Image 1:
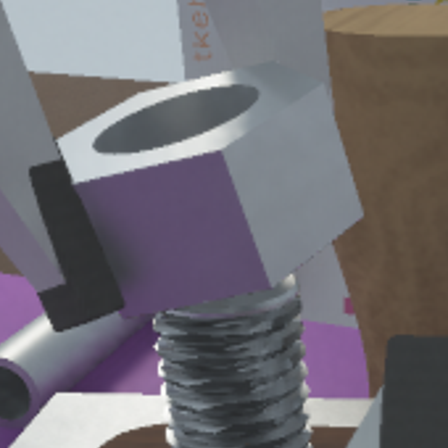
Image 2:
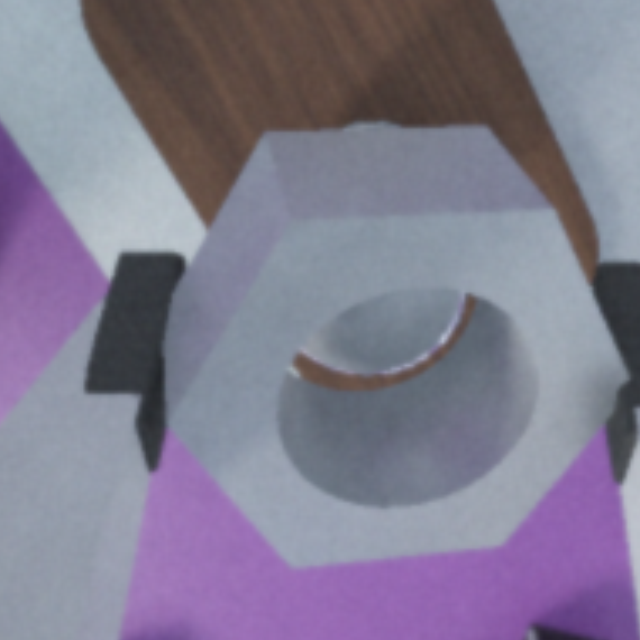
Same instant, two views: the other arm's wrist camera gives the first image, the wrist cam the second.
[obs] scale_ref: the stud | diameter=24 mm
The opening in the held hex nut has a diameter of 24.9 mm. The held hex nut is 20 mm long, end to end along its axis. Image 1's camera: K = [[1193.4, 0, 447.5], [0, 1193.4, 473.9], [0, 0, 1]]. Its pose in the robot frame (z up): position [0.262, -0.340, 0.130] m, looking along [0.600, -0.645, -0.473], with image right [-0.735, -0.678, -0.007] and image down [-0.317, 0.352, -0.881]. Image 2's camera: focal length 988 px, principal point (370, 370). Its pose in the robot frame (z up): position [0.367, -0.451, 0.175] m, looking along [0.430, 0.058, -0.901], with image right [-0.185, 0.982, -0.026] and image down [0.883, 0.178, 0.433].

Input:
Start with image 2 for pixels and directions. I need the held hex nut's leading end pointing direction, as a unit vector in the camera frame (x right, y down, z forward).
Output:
[-0.19, -0.55, 0.81]

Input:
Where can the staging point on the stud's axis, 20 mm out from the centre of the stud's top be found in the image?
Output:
(360, 361)

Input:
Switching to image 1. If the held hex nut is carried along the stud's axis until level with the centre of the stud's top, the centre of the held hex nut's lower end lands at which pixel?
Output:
(229, 286)

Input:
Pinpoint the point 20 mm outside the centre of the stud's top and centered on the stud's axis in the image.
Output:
(212, 154)

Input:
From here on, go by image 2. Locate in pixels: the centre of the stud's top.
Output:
(366, 287)

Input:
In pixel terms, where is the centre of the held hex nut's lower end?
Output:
(369, 298)

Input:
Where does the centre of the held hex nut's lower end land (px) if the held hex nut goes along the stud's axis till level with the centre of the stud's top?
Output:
(370, 278)

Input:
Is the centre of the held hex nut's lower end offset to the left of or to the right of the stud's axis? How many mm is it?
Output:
0 mm

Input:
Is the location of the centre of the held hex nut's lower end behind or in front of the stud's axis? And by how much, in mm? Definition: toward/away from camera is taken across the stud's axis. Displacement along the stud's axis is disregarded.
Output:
1 mm in front

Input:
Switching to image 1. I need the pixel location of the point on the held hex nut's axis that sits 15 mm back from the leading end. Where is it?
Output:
(189, 154)

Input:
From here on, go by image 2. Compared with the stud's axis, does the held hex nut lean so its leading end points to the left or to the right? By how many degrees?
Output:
13° left

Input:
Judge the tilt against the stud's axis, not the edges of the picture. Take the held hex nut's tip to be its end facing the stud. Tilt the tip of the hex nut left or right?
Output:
Right

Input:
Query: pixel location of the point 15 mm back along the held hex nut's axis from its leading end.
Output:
(398, 373)

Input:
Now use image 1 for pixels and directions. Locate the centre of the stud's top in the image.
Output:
(225, 283)

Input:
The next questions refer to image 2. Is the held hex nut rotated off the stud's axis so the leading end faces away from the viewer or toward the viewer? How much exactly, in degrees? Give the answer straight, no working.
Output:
7° toward

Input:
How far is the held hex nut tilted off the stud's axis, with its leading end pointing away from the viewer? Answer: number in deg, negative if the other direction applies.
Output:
-7

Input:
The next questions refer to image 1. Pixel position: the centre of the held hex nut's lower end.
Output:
(225, 247)

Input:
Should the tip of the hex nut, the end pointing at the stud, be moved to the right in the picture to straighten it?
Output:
No

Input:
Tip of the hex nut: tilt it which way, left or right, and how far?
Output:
14° to the left
